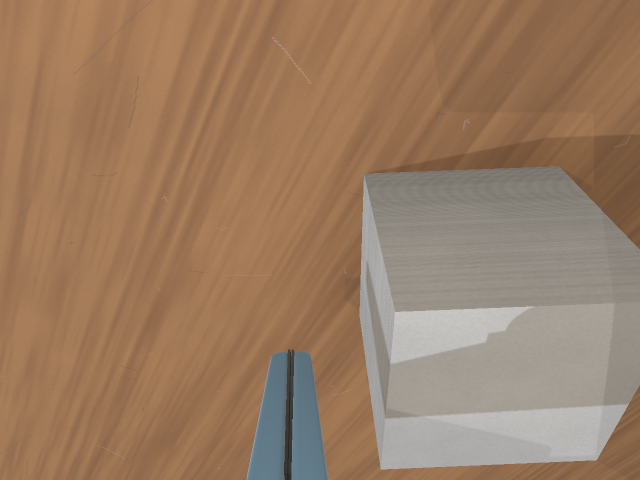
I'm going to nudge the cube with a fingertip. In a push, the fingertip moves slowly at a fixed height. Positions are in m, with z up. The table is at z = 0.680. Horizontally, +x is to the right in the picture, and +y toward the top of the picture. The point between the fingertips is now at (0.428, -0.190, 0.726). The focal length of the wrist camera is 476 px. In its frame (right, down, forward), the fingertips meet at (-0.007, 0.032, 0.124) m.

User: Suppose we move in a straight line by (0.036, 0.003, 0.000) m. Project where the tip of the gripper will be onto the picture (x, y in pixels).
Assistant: (431, 351)

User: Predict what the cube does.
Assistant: It slides along with almost no turn.
